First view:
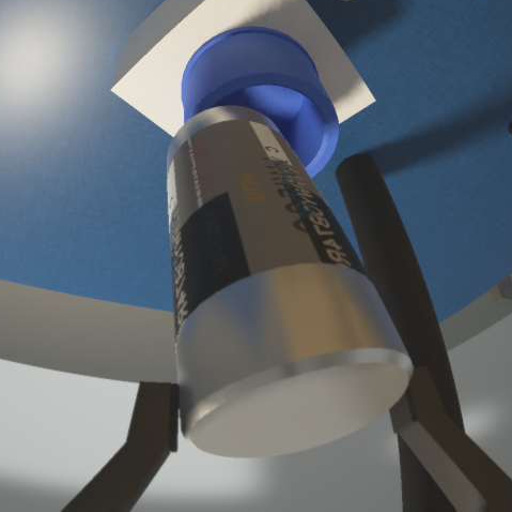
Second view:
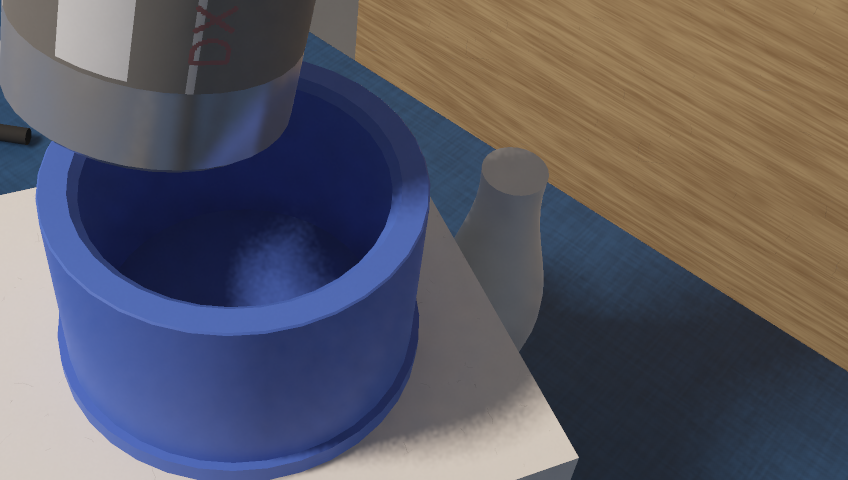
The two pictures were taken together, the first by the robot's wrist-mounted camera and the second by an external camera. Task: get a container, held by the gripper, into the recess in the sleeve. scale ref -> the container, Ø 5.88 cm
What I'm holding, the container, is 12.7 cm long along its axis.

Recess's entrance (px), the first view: (263, 142)
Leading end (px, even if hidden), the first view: (227, 161)
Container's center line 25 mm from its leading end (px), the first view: (236, 188)
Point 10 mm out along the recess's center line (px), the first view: (265, 155)
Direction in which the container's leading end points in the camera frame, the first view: [-0.05, -0.61, 0.79]
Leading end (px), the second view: (149, 93)
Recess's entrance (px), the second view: (237, 177)
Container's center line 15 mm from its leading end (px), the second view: (157, 30)
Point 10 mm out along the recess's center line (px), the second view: (236, 144)
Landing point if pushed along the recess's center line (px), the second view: (155, 146)
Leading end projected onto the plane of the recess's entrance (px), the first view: (224, 141)
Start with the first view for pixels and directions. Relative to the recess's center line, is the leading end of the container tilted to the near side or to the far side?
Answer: Far side
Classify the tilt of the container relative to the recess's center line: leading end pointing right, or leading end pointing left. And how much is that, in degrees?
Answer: 7.2 degrees left
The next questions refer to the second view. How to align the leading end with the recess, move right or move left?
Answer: Right
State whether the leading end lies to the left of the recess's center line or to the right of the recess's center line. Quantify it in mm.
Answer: 16.9 mm left
